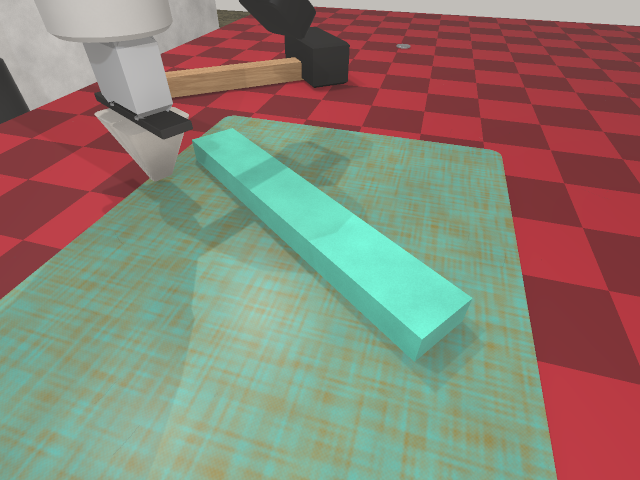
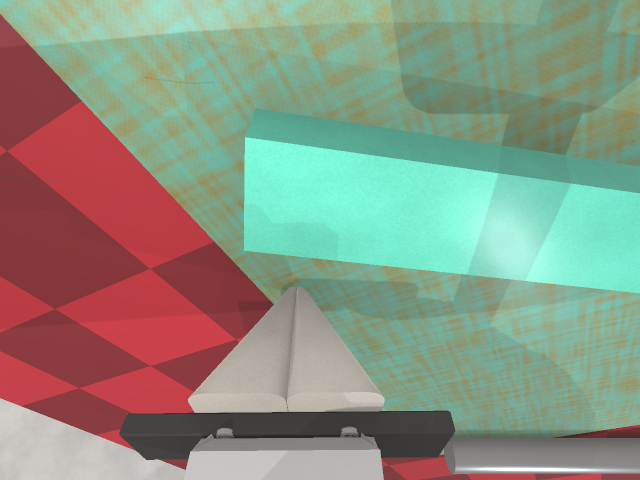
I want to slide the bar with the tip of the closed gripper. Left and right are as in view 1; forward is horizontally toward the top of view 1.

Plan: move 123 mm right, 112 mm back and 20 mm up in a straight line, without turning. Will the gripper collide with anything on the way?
No
